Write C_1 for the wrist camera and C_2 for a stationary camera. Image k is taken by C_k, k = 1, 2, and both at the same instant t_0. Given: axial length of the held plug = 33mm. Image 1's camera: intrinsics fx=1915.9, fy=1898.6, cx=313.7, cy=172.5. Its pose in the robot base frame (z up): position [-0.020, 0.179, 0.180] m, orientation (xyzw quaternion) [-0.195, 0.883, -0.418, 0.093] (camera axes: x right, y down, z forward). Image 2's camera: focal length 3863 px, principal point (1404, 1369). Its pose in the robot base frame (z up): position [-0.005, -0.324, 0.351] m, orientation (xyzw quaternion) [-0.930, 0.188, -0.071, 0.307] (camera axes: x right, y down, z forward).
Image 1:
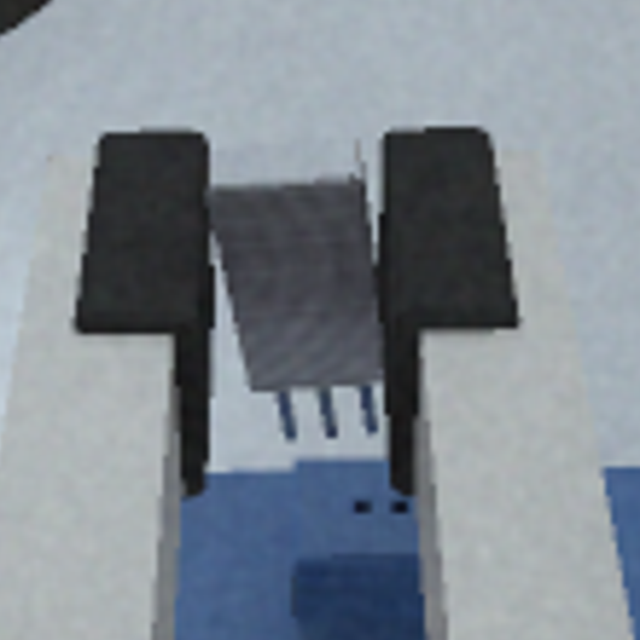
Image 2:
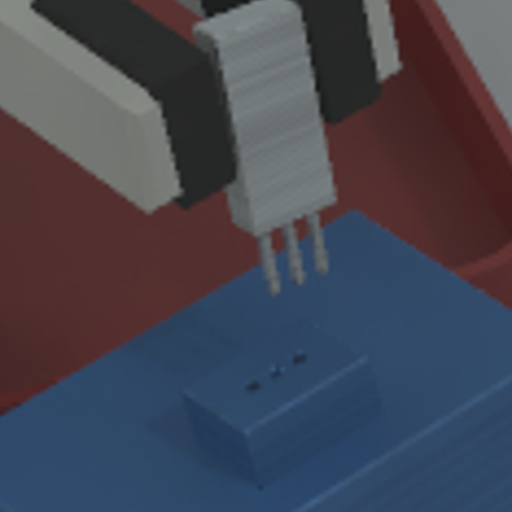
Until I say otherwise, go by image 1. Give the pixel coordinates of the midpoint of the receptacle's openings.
(400, 505)
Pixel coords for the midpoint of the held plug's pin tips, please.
(331, 432)
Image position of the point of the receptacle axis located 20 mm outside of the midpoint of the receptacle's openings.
(407, 346)
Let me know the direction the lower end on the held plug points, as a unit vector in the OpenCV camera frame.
[0.12, 0.70, 0.70]
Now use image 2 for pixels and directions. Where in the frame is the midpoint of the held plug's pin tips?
(298, 281)
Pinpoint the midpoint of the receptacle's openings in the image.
(275, 372)
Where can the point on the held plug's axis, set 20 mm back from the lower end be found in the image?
(267, 124)
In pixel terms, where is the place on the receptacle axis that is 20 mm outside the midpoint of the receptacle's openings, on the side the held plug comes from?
(237, 233)
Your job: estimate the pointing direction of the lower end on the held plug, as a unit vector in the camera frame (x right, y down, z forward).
[-0.02, 0.71, 0.70]
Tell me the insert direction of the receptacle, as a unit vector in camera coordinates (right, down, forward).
[-0.02, 0.60, 0.80]
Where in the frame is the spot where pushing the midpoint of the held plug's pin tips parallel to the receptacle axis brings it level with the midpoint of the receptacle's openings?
(315, 347)
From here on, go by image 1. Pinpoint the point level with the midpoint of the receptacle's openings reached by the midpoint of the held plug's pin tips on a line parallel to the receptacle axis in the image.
(331, 505)
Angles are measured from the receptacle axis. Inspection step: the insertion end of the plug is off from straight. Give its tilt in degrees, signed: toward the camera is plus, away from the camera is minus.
-5.8°
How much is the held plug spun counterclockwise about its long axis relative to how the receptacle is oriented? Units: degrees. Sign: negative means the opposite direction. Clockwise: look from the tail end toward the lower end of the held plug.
-1.0
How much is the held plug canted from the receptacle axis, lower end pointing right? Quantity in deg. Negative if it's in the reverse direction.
6.4
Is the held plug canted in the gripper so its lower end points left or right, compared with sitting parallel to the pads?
Right
